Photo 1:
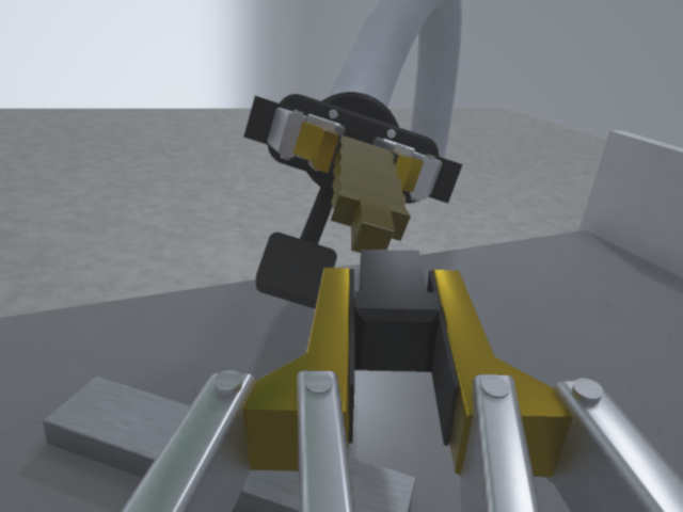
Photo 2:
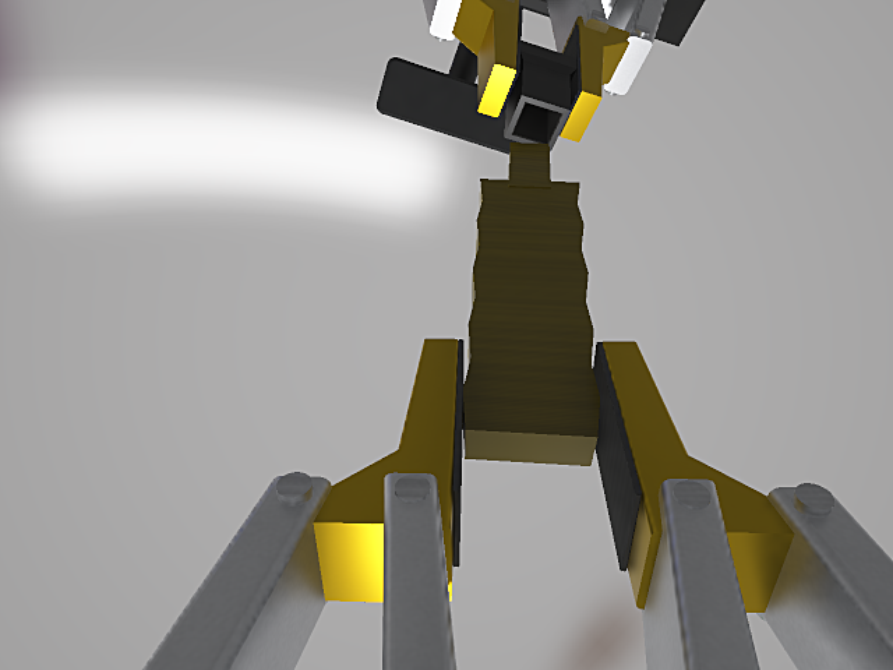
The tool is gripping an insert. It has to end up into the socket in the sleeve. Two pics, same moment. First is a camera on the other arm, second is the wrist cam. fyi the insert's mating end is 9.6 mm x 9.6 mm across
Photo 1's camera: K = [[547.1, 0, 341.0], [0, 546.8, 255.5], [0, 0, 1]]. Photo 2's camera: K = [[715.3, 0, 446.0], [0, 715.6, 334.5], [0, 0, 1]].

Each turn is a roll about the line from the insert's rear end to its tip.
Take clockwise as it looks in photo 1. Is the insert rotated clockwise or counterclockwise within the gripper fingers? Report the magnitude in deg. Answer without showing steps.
0 degrees
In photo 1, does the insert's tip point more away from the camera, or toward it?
Toward
